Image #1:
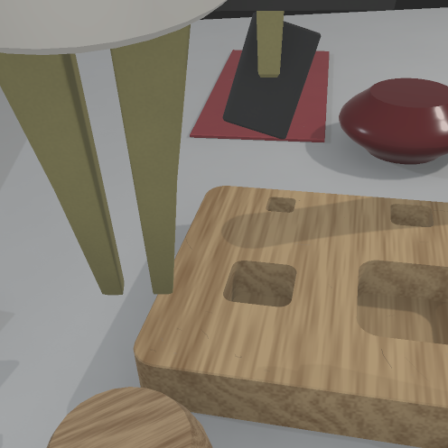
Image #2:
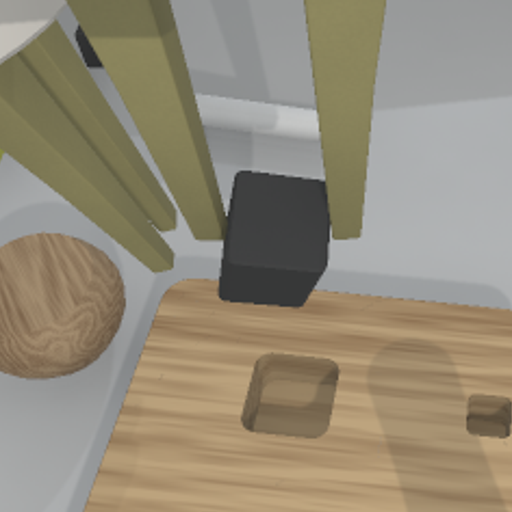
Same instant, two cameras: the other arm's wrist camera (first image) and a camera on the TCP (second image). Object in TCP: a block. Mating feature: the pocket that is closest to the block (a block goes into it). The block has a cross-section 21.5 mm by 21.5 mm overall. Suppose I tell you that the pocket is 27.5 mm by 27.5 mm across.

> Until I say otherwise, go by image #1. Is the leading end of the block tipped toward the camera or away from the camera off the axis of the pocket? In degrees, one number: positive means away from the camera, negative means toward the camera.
-15

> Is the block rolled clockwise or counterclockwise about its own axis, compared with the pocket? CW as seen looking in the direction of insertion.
Counterclockwise

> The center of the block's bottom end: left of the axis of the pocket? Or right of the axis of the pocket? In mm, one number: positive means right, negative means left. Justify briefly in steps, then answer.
Leading end at x=253, y=125, pocket at x=260, y=282
Gap along the axis ≈ 67.5 mm
Pushed straight in, it lands at x=254, y=281
Its miss has a component of 6.4 px left
Scale that way ≈ 2.44 px/mm
Offset = 6.4 / 2.44 = 2.6 mm
So: -2.6

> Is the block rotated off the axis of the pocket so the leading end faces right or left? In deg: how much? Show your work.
Leading end at x=253, y=125
30 mm back along its center line: x=283, y=32
If it were straight, that would be at x=253, y=31
The difference has a component of 30.2 px right
At about 3.24 px/mm, that's 30.2 / 3.24 = 9.3 mm
Its top leans asin(9.3 / 30) = 18° that way, so its leading end points left
So: Left, 18°

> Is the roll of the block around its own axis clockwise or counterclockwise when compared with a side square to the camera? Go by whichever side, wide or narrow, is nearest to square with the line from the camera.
Counterclockwise
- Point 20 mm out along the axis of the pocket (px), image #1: x=260, y=242
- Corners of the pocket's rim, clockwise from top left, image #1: x=234, y=259, x=298, y=265, x=290, y=308, x=220, y=300
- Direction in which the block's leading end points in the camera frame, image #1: [-0.29, 0.87, 0.39]
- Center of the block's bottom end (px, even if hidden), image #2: x=265, y=263
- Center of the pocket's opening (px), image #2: x=291, y=394
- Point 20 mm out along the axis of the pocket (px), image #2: x=283, y=363
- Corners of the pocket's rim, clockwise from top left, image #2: x=258, y=351, x=341, y=359, x=326, y=440, x=237, y=430
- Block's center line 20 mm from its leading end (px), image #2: x=274, y=238
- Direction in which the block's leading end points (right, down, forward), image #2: [-0.26, 0.35, 0.90]
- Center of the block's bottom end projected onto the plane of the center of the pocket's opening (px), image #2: x=293, y=386

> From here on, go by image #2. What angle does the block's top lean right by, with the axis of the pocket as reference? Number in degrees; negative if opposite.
9

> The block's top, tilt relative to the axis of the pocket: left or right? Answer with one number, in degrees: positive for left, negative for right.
-9

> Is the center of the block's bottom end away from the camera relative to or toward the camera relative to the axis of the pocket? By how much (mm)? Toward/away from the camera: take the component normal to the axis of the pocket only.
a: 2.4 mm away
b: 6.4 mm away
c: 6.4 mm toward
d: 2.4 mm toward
a

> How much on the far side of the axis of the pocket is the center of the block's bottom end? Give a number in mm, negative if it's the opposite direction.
2.4
